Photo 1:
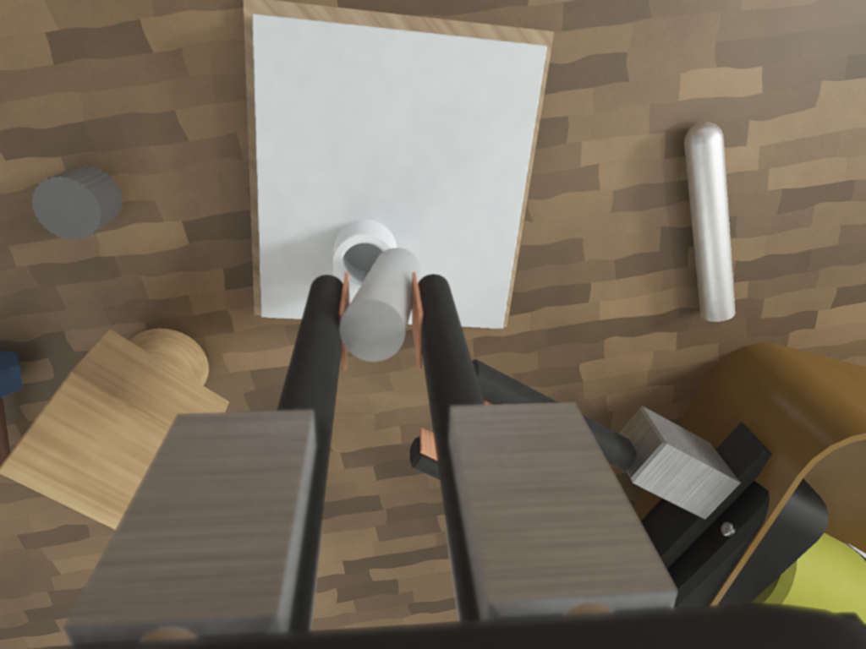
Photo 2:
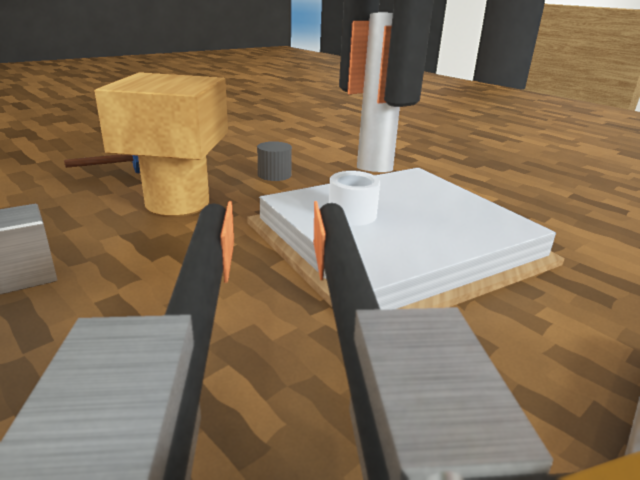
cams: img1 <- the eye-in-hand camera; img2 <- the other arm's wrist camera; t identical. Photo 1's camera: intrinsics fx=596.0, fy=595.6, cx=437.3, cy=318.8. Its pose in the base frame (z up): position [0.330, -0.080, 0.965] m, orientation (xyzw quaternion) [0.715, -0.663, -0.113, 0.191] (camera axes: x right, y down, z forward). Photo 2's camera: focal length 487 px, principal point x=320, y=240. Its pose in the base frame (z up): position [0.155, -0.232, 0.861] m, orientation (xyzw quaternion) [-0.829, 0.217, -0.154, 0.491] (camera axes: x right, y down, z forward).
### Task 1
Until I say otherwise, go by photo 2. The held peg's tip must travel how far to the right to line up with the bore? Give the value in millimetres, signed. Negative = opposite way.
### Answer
-7.4
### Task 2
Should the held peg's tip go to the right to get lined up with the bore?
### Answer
No
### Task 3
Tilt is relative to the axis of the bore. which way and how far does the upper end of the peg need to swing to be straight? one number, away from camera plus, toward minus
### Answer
-9.9°
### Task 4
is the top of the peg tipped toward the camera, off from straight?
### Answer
no
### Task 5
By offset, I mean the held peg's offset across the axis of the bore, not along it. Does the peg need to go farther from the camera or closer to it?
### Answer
Farther from the camera, by 6.6 mm.
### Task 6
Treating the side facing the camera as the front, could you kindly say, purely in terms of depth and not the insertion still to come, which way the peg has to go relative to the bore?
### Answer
Toward the back
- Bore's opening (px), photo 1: x=364, y=265
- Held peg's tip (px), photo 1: x=397, y=270
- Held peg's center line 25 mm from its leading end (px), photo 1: x=387, y=293
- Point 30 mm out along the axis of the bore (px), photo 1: x=362, y=304
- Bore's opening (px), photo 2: x=355, y=179
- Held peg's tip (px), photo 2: x=374, y=168
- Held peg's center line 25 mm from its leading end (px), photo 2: x=381, y=101
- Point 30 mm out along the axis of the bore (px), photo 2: x=361, y=105
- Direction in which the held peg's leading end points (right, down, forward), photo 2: [-0.06, 0.95, 0.31]
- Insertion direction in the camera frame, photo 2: [-0.04, 0.88, 0.47]
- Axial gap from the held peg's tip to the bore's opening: 7.6 mm
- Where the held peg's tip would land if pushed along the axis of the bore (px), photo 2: x=372, y=186
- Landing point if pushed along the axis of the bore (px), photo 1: x=396, y=261
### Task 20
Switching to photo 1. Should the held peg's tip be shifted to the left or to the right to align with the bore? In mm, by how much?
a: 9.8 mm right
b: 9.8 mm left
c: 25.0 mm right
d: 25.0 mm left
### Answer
b
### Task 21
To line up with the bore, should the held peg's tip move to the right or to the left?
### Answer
Left
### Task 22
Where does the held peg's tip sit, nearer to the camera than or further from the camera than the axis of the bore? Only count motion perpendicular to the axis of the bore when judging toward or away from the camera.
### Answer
Nearer
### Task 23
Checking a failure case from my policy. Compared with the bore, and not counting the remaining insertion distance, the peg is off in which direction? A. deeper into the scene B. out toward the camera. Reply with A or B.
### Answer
B
